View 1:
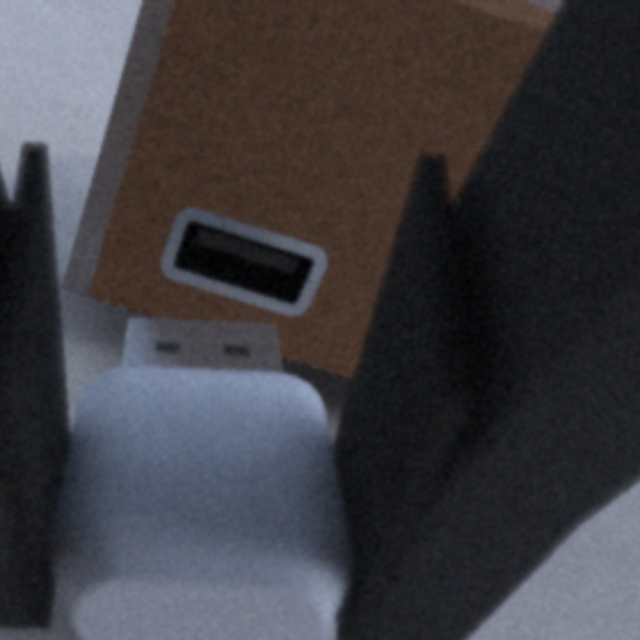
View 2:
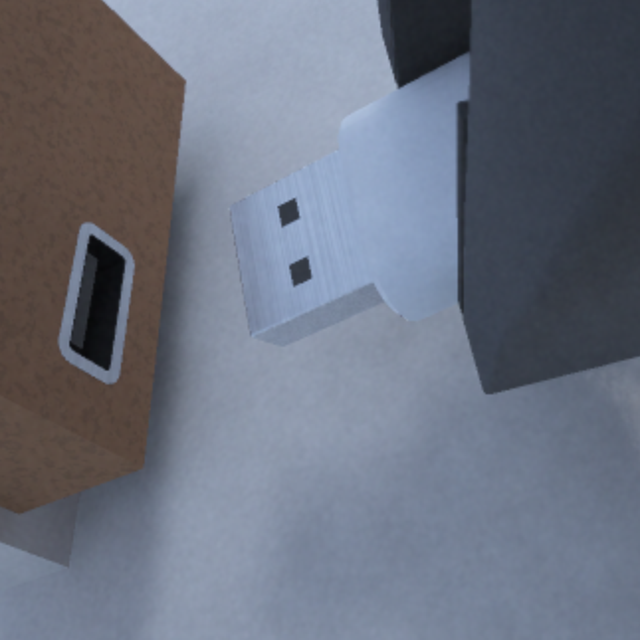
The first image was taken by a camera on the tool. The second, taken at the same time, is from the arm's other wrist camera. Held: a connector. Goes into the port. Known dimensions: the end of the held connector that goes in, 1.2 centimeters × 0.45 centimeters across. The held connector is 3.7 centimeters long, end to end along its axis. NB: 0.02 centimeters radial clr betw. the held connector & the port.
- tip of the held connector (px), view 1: [200, 345]
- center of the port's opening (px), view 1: [243, 263]
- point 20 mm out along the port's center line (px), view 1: [243, 363]
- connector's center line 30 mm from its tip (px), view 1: [198, 556]
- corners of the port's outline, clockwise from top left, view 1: [188, 218], [316, 259], [296, 305], [171, 267]
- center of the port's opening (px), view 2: [99, 300]
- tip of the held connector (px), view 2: [254, 276]
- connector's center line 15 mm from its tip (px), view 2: [408, 202]
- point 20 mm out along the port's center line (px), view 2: [286, 216]
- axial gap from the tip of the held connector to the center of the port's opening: 16 mm
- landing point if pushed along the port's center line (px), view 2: [107, 339]
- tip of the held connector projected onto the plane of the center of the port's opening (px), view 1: [205, 269]

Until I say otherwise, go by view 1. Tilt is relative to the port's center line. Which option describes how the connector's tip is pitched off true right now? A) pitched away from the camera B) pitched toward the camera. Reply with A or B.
A

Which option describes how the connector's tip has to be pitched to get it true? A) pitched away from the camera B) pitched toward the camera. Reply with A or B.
B

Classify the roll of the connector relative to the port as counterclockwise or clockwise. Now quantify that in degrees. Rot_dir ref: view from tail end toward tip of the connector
counterclockwise, 15.3°

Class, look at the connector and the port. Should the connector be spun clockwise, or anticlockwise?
clockwise

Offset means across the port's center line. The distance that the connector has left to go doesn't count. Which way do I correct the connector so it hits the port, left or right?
right

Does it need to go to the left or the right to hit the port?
right

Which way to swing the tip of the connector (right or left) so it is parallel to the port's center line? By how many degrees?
right, 1.5°

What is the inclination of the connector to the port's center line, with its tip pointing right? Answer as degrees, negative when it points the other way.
-1.5

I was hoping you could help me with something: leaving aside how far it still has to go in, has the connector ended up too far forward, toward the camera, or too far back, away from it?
back

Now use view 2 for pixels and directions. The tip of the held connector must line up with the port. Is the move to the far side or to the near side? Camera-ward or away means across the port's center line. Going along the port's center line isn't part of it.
far side

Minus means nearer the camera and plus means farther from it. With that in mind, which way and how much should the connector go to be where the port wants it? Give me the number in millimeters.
+1 mm
